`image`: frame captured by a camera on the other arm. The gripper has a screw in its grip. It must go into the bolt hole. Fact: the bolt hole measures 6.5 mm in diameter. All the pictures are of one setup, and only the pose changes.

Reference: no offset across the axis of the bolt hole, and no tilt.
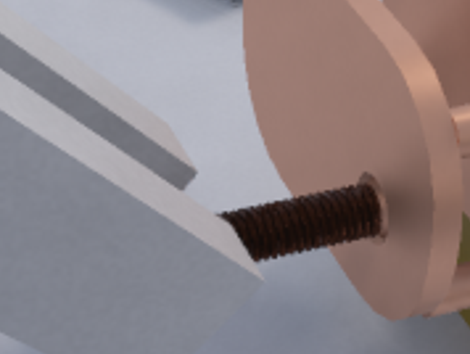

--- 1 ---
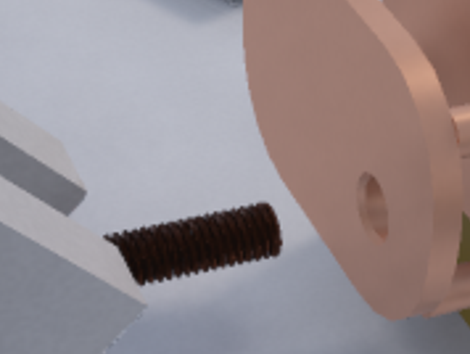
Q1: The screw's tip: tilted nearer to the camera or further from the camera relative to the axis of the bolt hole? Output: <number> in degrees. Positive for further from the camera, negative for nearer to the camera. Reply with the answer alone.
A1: 0
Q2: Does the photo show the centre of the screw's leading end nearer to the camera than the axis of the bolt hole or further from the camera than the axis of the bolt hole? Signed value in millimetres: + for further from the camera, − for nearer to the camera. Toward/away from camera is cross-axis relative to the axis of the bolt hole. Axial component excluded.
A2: +0.1
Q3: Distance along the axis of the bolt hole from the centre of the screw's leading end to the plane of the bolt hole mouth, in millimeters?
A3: 11.6 mm

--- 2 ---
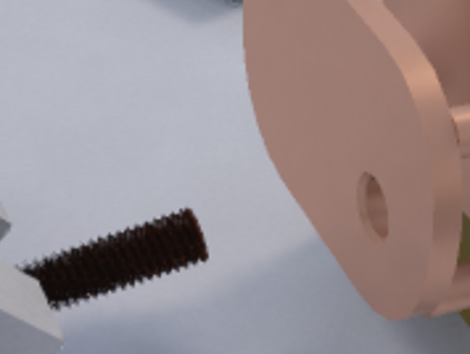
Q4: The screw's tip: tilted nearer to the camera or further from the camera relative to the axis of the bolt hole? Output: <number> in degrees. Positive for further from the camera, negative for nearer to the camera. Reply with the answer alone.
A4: -6
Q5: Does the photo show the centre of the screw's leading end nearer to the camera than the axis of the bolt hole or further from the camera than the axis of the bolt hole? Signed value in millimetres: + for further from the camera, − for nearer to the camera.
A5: -0.9
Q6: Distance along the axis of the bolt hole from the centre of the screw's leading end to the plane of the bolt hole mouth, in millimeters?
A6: 19.7 mm

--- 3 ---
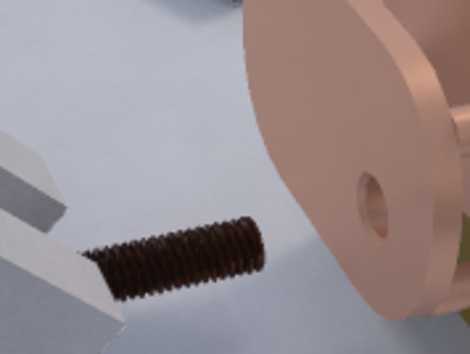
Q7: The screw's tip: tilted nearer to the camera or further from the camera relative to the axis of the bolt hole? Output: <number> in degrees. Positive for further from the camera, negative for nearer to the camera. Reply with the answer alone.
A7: 0
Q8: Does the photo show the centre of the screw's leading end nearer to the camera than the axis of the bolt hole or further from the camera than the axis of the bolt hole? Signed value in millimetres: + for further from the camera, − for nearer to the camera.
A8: -1.1
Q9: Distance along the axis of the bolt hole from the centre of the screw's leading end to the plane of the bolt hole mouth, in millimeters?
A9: 14.1 mm

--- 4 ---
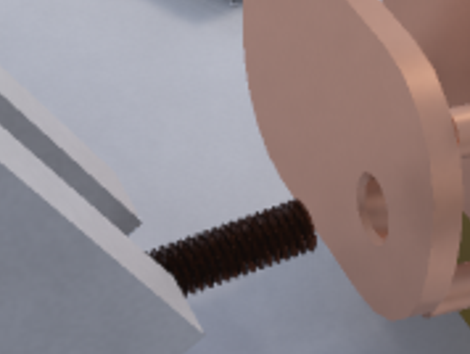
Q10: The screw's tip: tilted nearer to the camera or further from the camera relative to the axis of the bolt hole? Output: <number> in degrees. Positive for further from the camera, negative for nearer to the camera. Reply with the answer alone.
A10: -3
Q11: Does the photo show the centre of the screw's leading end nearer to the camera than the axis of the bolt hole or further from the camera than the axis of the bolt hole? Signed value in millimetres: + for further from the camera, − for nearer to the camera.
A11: 0.0
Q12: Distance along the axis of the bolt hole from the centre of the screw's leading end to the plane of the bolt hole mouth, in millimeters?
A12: 7.8 mm

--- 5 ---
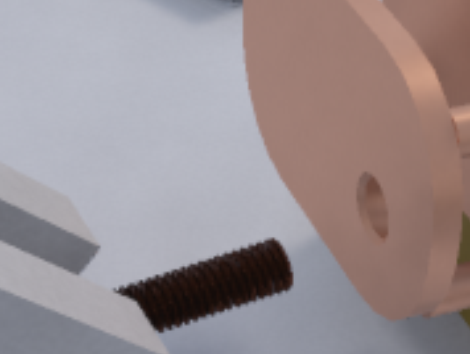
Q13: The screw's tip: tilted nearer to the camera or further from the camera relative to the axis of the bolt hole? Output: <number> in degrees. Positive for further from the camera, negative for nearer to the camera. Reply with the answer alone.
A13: +1
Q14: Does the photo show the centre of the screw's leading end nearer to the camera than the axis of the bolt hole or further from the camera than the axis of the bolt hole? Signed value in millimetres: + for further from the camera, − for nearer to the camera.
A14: +2.0
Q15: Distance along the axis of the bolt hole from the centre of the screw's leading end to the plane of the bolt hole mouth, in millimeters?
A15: 10.8 mm
